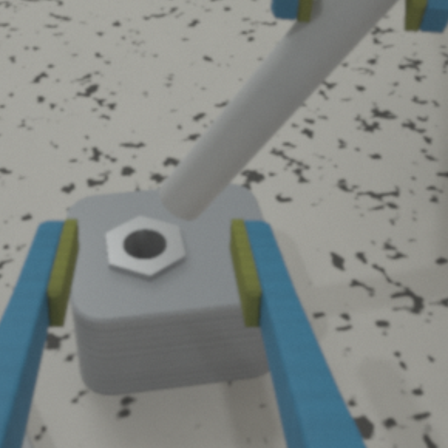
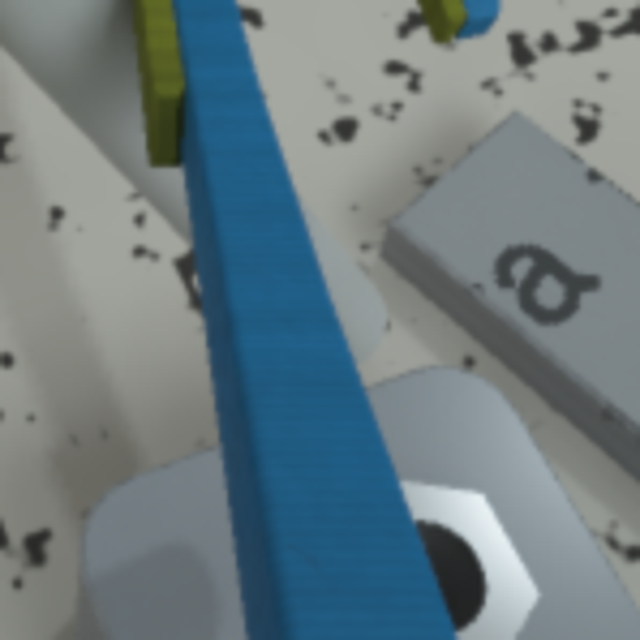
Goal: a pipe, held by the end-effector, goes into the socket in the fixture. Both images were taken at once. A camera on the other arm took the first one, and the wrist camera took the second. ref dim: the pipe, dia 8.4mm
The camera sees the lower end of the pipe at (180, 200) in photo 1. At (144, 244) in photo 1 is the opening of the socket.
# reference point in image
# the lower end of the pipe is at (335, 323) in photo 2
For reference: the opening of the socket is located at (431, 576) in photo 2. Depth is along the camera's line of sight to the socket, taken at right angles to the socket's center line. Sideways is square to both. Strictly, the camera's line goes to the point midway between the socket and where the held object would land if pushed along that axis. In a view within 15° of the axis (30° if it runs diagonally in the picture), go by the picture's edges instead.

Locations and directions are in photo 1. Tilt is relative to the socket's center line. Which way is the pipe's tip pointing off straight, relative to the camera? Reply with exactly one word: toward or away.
away
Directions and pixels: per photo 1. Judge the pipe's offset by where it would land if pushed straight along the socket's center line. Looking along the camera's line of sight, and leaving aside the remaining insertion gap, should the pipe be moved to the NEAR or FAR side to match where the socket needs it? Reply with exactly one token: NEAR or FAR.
FAR
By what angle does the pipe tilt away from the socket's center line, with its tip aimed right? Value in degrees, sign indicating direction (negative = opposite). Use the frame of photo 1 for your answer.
-30
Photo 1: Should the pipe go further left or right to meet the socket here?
left
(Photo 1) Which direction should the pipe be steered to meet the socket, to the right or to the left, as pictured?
It should be steered to the left.
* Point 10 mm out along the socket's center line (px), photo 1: (143, 206)
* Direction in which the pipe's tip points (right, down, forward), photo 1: [-0.48, 0.60, 0.64]
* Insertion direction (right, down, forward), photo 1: [0.02, 0.79, 0.61]
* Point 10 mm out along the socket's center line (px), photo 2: (453, 527)
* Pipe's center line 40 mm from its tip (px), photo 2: (87, 42)
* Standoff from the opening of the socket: 22.3 mm
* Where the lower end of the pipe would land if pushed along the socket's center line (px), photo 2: (301, 447)
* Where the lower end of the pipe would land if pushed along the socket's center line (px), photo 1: (180, 290)
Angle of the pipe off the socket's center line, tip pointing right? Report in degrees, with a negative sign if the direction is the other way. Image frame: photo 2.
+28
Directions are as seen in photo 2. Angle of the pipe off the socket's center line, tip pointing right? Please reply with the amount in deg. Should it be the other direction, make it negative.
+28
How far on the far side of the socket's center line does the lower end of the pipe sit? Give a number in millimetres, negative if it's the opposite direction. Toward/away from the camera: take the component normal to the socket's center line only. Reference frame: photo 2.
+5.3
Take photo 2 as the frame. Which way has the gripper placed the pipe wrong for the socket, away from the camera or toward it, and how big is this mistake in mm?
Away from the camera, 5.3 mm.
